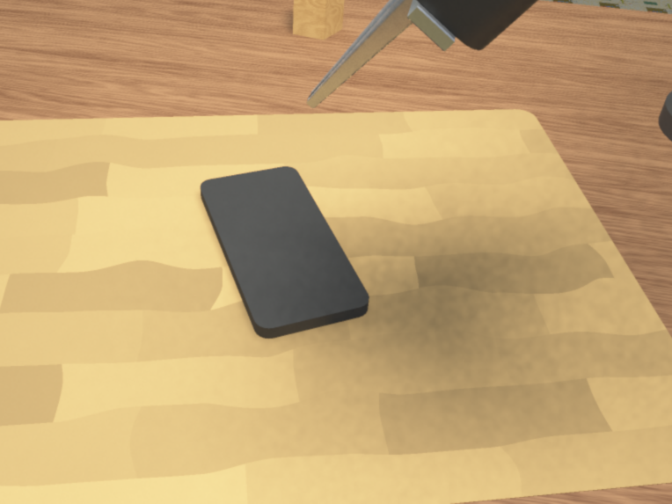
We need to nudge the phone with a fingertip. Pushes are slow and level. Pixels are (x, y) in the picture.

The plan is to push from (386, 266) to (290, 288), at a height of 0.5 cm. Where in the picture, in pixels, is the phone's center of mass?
(278, 242)

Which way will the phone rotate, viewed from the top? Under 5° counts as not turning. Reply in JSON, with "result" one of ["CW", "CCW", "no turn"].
{"result": "CW"}
